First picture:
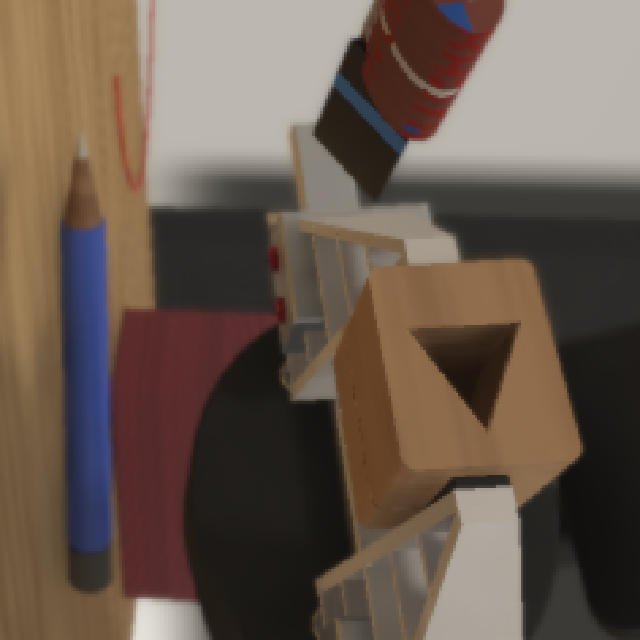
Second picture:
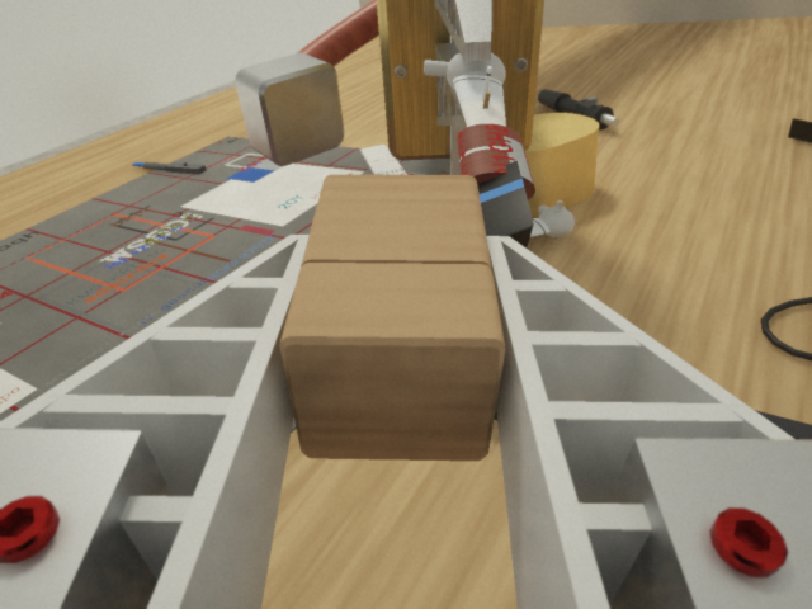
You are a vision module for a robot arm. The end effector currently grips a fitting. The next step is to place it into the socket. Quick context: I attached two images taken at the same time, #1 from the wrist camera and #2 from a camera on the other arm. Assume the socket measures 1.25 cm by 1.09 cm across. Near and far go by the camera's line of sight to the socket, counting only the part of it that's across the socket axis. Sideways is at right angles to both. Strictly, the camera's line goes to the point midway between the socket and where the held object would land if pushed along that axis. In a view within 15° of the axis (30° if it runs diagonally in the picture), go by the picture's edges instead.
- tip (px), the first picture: [361, 154]
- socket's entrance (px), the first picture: [470, 359]
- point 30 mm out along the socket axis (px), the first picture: [541, 261]
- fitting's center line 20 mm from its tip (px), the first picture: [402, 69]
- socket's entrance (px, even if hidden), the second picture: [400, 233]
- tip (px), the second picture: [511, 248]
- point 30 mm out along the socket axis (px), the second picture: [403, 146]
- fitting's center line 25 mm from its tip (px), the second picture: [496, 173]
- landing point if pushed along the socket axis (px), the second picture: [520, 290]
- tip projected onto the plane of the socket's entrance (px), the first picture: [346, 197]

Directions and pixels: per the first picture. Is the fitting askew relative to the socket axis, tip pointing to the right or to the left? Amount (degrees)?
2.9° left

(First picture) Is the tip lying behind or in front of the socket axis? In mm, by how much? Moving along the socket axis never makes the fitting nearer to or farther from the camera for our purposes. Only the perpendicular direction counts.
9 mm behind

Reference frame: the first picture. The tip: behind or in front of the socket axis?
behind

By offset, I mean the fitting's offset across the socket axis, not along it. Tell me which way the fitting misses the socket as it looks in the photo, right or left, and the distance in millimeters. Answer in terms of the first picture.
Left, 20 millimeters

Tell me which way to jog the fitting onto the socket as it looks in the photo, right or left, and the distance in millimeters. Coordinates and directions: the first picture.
Right, 20 millimeters

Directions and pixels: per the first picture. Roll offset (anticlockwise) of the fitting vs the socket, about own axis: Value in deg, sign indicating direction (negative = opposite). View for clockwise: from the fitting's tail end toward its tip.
+4.8

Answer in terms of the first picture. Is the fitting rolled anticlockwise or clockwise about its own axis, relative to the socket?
anticlockwise
